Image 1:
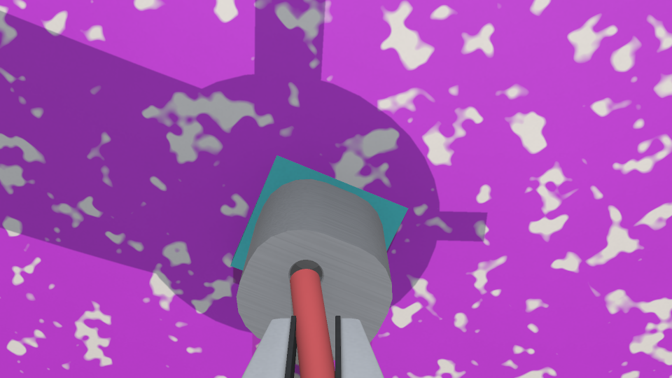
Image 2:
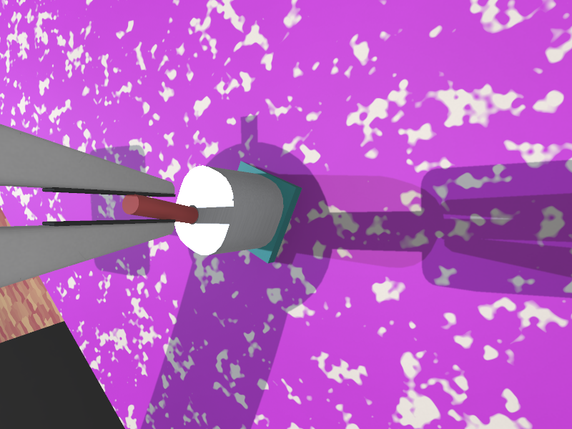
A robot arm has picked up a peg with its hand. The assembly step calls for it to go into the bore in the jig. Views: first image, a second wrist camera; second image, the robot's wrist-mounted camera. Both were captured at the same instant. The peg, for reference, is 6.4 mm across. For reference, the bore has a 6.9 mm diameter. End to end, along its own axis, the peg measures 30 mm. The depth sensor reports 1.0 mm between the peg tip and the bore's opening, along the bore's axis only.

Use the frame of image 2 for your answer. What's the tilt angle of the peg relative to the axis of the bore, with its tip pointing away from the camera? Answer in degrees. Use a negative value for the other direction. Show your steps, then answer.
If it were straight, the peg would be seen about 50° from end-on
It's seen about 37° from end-on
Its tail end leans 50 - 37 = 13° toward the camera, so its tip points away from the camera
Answer: +13
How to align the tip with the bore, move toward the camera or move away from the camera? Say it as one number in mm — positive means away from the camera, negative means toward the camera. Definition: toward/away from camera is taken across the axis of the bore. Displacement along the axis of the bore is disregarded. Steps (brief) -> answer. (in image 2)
Image 2: tip at [191, 215], bore at [192, 214]
Image 1: tip at [304, 280], bore at [306, 275]
Let g be the gap along the axis, d the offset away from image 2's camera, and s the offset downward in image 2
s ≈ 0.2 mm
In image 2 it looks 0.4 mm out along the axis: 0.76 g + 0.65 d = 0.4
In image 1 it looks 1.0 mm out along the axis: 0.47 g - 0.88 d + 0.1 s = 1.0
Solving: g = 1.0 mm, d = -0.6 mm
Answer: +0.6
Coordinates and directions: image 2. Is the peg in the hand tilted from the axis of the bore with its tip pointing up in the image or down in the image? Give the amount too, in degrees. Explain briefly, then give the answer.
Tip at [191, 215]
20 mm back along its center line: [153, 208]
If it were straight, that would be at [143, 215]
The difference has a component of 7.5 px up in the image
At about 3.06 px/mm, that's 7.5 / 3.06 = 2.5 mm
Its tail end leans asin(2.5 / 20) = 7° that way, so its tip points down in the image
Answer: Down, 7 degrees
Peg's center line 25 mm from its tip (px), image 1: [317, 372]
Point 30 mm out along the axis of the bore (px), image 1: [298, 359]
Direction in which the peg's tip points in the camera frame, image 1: [-0.13, -0.56, 0.82]
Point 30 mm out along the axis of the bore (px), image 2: [115, 215]
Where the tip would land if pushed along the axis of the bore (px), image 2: [193, 215]
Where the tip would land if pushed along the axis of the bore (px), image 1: [305, 278]
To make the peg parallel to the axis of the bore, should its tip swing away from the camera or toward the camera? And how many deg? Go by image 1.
Away, 13 degrees
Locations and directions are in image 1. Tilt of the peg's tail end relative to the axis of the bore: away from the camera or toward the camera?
Away
